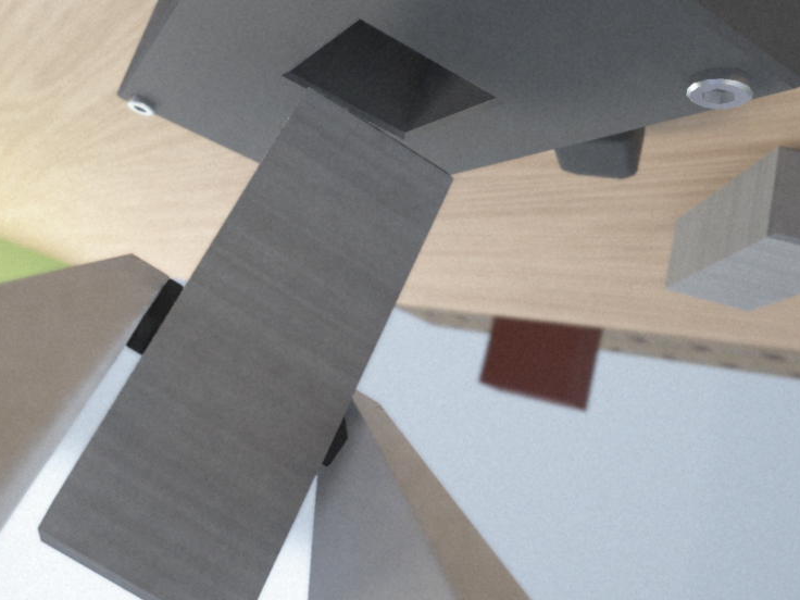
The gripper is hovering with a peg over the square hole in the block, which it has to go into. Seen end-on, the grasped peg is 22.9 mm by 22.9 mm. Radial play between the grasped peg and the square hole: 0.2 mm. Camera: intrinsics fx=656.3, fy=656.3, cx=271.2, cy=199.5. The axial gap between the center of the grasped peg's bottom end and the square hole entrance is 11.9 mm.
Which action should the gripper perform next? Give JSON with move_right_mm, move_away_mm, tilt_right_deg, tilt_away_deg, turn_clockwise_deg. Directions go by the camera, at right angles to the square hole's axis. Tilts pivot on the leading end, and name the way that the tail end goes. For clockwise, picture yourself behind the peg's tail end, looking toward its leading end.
{"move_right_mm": 1.2, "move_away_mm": -1.1, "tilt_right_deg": 9, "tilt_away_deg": 9, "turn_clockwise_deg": 12}
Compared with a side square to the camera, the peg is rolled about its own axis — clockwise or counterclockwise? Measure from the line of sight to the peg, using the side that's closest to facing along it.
Clockwise
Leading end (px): (353,158)
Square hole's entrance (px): (384,88)
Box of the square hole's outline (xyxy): [287, 22, 497, 137]
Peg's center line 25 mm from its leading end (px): (275,302)
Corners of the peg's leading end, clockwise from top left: (315,88), (446,171), (384,214), (276,147)
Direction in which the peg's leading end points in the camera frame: [0.47, -0.80, 0.38]
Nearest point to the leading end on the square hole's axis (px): (362,158)
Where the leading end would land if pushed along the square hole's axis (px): (376,89)
